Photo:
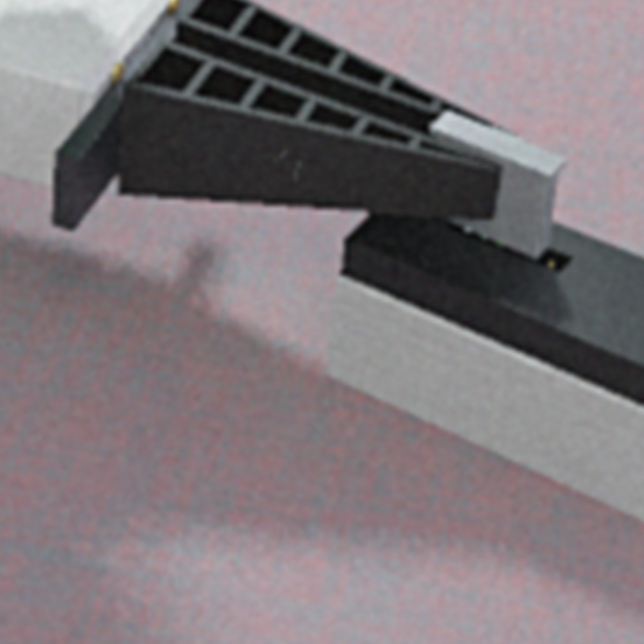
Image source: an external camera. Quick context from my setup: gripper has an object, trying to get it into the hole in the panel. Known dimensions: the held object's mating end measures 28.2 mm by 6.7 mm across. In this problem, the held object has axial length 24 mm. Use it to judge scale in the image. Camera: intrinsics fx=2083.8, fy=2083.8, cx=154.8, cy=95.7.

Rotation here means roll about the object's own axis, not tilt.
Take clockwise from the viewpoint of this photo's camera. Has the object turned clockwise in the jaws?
yes
